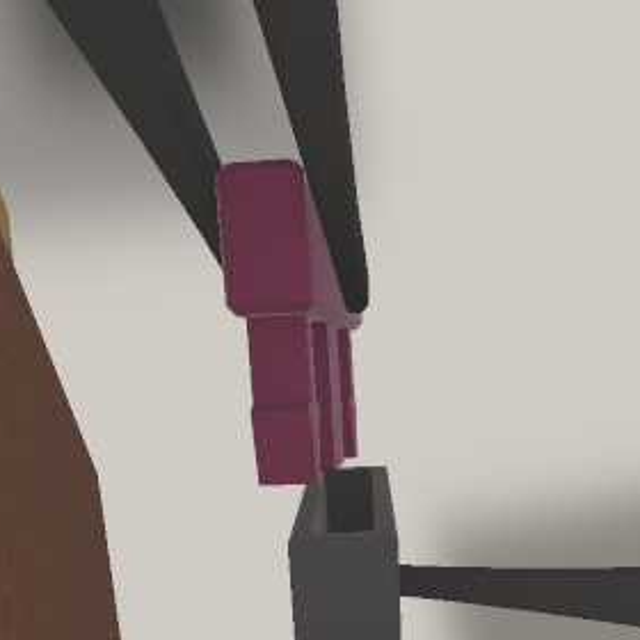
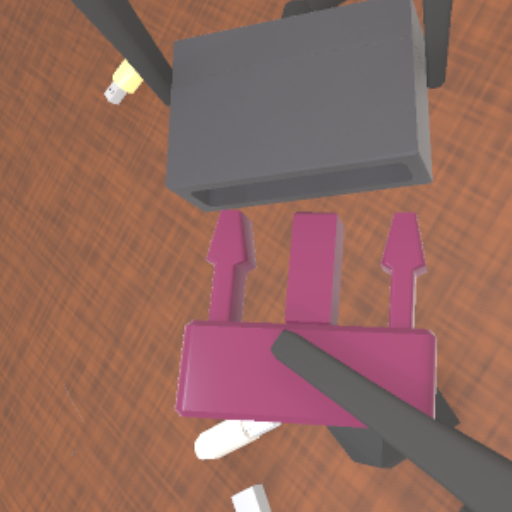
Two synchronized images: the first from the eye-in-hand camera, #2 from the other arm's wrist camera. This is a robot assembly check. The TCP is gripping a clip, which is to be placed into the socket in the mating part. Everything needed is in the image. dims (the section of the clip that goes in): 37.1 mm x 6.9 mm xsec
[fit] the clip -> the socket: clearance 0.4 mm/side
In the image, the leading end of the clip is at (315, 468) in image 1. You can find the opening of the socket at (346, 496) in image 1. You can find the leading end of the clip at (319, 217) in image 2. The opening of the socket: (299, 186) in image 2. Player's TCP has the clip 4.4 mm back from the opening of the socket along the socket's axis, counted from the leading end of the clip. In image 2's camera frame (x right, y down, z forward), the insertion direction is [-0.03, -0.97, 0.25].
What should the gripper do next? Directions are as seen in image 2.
Tilt the clip's rear end 5° right and 2° towards the camera, pivoting on its leading end. Turn it 8° counterclockwise, as seen from its rear end. Move the clip 0.34 cm left and 0.30 cm towards the camera. Then slide it straight in.
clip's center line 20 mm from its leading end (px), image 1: (305, 315)
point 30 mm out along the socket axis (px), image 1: (335, 269)
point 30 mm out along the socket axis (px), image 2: (299, 366)
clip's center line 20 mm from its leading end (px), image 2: (311, 334)
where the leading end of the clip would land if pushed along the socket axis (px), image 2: (319, 193)
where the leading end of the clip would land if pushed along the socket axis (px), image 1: (316, 500)
